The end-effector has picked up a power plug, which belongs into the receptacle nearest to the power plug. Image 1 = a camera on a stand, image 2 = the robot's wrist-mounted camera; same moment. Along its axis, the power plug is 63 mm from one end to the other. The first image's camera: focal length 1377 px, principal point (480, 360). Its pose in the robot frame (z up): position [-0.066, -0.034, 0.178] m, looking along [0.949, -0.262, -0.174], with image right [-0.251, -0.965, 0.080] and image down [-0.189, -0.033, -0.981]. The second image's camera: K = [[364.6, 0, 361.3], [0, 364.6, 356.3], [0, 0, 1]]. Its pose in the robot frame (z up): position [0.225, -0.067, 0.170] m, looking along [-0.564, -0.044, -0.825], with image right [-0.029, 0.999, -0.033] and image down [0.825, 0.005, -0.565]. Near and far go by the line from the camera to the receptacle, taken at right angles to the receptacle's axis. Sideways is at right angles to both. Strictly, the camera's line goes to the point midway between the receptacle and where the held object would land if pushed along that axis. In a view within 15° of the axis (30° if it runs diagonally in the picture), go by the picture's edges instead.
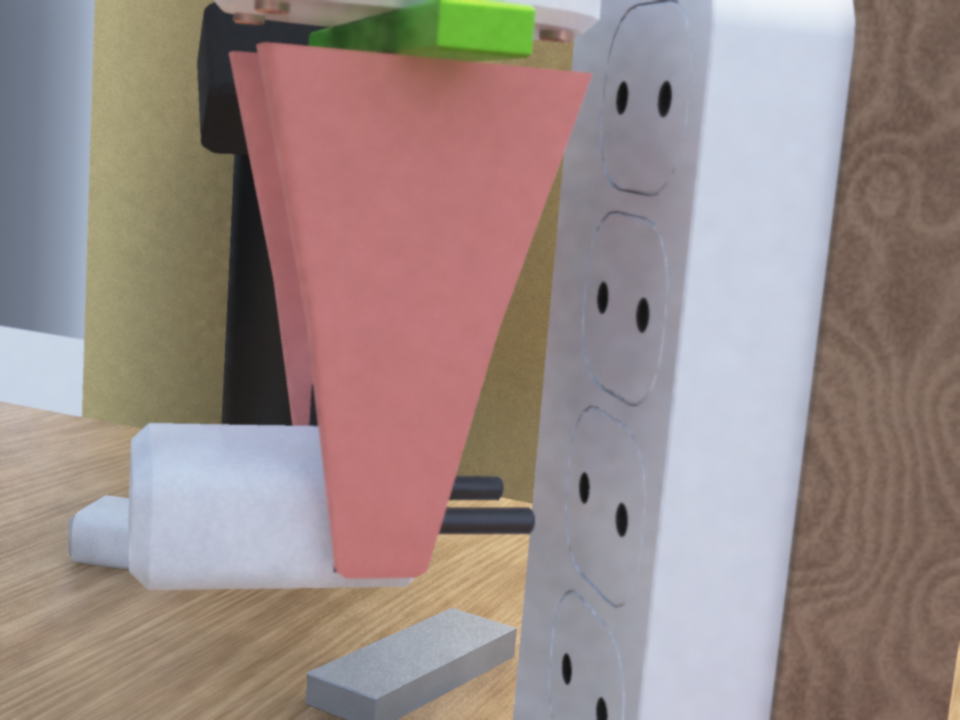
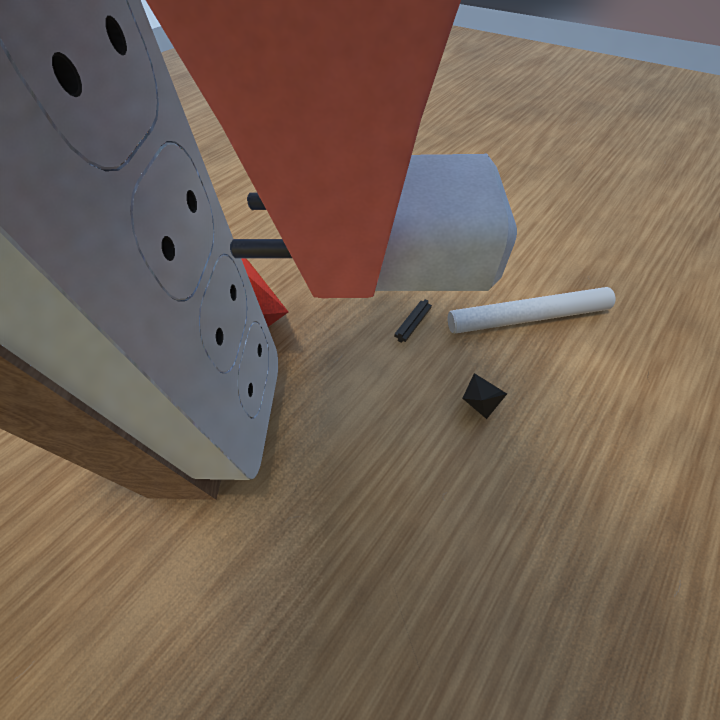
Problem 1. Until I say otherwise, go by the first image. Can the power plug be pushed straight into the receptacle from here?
Yes. It's lined up and straight, so push it straight in.

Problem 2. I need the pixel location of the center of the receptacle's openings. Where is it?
(602, 503)

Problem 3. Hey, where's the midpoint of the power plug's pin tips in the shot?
(515, 503)

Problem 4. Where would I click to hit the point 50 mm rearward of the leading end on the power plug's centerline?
(213, 502)

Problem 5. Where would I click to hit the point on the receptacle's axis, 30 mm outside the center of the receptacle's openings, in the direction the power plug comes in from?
(431, 502)

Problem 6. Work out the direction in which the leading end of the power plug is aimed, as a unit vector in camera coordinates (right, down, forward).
[0.96, 0.03, 0.26]

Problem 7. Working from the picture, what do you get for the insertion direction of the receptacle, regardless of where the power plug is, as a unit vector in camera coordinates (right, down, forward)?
[0.96, 0.03, 0.26]

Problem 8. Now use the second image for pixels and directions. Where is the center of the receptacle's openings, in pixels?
(180, 223)

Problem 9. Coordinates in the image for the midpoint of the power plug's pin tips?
(241, 223)

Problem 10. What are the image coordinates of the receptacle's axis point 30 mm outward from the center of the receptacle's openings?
(299, 222)

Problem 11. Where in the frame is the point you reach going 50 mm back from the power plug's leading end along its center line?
(443, 222)

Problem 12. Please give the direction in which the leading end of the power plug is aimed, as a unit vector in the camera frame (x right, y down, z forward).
[-1.00, -0.01, 0.04]

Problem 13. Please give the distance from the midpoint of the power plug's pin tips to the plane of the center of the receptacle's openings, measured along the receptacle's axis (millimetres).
15.4 mm

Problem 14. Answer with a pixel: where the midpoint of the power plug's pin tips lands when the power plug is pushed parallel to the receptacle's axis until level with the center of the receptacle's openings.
(181, 224)

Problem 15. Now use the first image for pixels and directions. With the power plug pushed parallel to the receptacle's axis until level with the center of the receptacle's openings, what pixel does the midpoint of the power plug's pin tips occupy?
(602, 504)
